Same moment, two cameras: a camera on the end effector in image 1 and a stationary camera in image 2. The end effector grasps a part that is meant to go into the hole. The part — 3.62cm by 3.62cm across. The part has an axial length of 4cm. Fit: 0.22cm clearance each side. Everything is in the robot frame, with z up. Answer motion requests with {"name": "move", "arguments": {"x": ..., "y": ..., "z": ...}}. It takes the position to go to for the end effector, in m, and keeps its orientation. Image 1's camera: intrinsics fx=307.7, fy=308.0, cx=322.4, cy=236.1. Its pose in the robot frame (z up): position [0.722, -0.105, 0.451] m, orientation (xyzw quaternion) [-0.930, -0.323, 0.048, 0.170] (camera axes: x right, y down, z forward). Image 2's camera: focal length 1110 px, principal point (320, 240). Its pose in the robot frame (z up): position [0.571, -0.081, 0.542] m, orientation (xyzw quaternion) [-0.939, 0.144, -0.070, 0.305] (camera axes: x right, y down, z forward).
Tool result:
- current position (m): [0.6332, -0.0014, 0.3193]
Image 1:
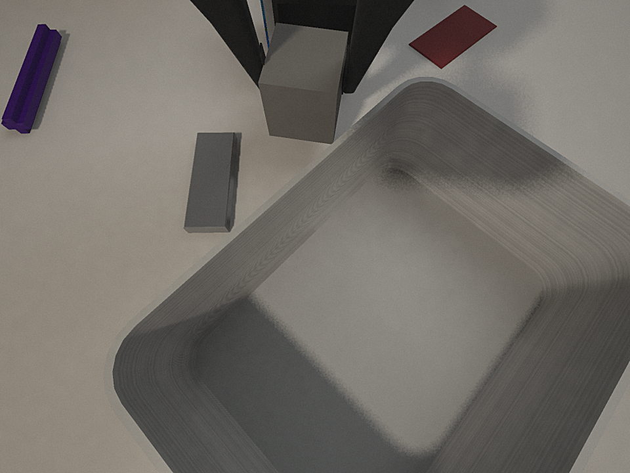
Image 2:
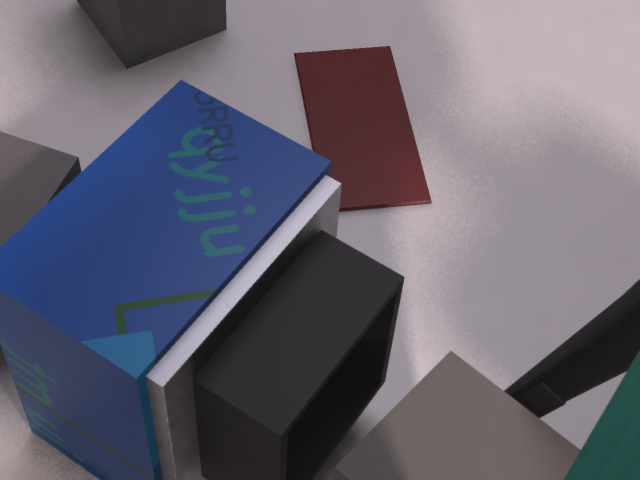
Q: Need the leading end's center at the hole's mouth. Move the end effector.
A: {"name": "move", "arguments": {"x": 0.6267, "y": 0.0109, "z": 0.3191}}

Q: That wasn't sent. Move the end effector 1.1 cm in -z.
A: {"name": "move", "arguments": {"x": 0.6332, "y": -0.0014, "z": 0.3083}}
